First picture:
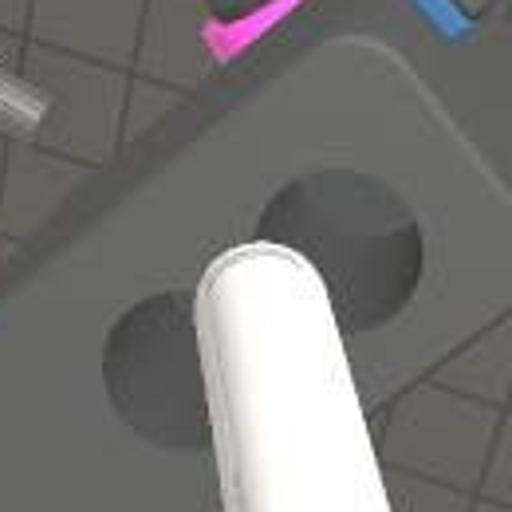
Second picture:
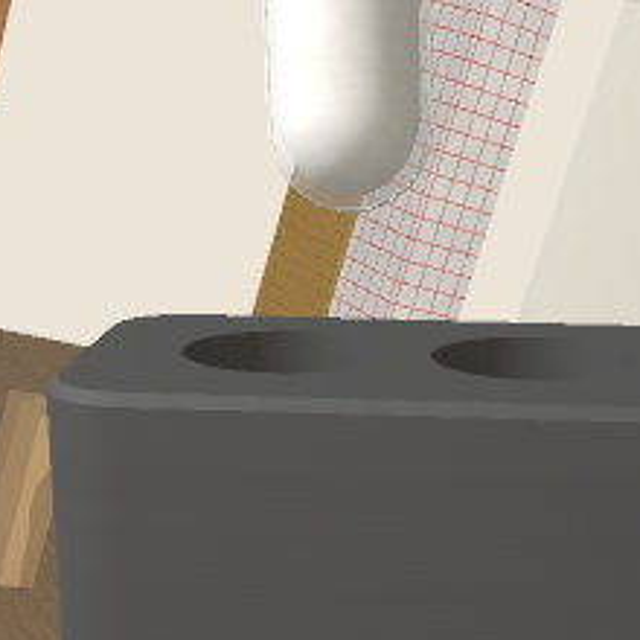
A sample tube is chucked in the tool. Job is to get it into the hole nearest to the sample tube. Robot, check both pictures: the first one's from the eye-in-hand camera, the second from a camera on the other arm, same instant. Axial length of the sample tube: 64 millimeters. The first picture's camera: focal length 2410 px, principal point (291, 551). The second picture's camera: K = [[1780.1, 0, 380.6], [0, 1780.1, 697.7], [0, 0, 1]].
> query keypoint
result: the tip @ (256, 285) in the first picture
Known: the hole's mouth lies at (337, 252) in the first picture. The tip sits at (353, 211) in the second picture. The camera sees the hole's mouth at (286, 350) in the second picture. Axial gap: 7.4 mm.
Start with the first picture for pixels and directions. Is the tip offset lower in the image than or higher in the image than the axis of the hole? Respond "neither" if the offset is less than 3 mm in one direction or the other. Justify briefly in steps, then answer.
Tip at (256, 285), hole at (337, 252)
Gap along the axis ≈ 7.4 mm
Pushed straight in, it lands at (269, 257)
Its miss has a component of 6.6 px down in the image
Scale that way ≈ 15.37 px/mm
Offset = 6.6 / 15.37 = 0.4 mm
Answer: neither

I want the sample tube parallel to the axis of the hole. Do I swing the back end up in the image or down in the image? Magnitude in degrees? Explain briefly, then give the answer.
Tip at (256, 285)
20 mm back along its center line: (287, 425)
If it were straight, that would be at (214, 375)
The difference has a component of 50.5 px down in the image
At about 17.93 px/mm, that's 50.5 / 17.93 = 2.8 mm
Its back end leans asin(2.8 / 20) = 8° that way, so its tip points up in the image
Answer: 8 degrees up

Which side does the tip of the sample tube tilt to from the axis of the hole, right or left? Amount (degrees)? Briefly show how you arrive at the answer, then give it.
Tip at (256, 285)
20 mm back along its center line: (287, 425)
If it were straight, that would be at (214, 375)
The difference has a component of 71.7 px right
At about 18.55 px/mm, that's 71.7 / 18.55 = 3.9 mm
Its back end leans asin(3.9 / 20) = 11° that way, so its tip points left
Answer: 11 degrees left

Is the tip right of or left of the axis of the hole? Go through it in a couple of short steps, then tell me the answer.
Tip at (256, 285), hole at (337, 252)
Gap along the axis ≈ 7.4 mm
Pushed straight in, it lands at (269, 257)
Its miss has a component of 68.8 px left
Scale that way ≈ 15.6 px/mm
Offset = 68.8 / 15.6 = 4.4 mm
Answer: Left
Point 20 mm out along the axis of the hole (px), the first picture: (309, 333)
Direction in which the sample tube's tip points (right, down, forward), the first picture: [-0.10, -0.47, 0.88]
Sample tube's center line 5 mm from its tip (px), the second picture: (350, 104)
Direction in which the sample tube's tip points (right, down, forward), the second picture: [0.03, 0.99, 0.15]
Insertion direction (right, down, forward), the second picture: [-0.01, 0.92, 0.38]
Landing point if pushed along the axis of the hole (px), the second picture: (352, 362)

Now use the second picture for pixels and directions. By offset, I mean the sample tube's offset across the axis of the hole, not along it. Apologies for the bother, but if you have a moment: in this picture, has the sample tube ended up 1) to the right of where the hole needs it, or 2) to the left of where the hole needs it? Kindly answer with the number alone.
1

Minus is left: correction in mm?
-3.4 mm
